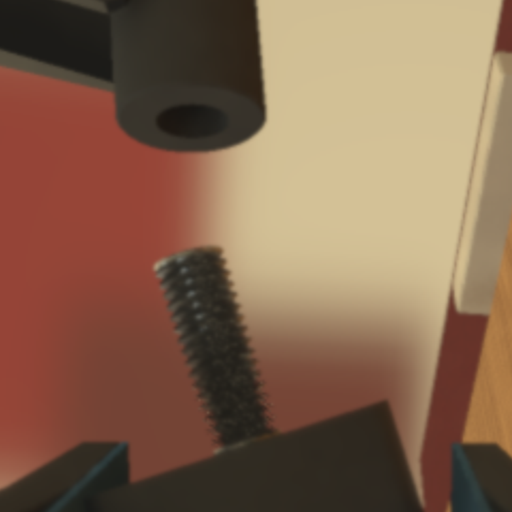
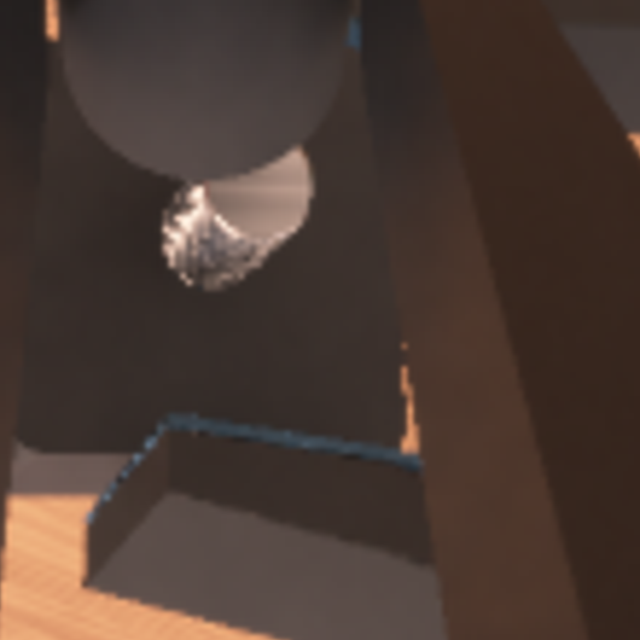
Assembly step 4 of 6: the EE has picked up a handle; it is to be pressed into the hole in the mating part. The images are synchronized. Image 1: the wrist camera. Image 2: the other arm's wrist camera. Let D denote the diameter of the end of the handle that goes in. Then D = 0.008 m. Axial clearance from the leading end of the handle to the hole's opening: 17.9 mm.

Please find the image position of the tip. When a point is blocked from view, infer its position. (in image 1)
[188, 257]
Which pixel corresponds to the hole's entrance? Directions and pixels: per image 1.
[192, 121]
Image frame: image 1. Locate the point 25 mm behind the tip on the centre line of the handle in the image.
[258, 475]
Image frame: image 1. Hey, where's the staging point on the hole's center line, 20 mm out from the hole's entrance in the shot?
[203, 284]
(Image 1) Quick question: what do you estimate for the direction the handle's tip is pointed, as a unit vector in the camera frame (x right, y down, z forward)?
[-0.31, -0.95, 0.04]
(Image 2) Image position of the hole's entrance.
[203, 42]
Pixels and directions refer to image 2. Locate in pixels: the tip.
[258, 181]
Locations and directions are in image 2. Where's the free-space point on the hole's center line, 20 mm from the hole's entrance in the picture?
[206, 180]
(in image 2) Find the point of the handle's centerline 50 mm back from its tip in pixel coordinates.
[164, 288]
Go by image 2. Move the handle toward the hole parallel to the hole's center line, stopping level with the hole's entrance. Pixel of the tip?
[262, 57]
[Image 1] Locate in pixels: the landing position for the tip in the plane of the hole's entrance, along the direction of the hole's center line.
[178, 107]
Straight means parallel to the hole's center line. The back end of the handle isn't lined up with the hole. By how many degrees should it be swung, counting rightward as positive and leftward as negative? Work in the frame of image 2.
+9°
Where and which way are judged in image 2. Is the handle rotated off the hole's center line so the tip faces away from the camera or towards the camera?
Towards
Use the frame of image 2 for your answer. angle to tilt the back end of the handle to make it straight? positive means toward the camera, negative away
+12°
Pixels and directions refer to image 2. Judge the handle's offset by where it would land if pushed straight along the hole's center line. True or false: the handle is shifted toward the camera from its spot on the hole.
True
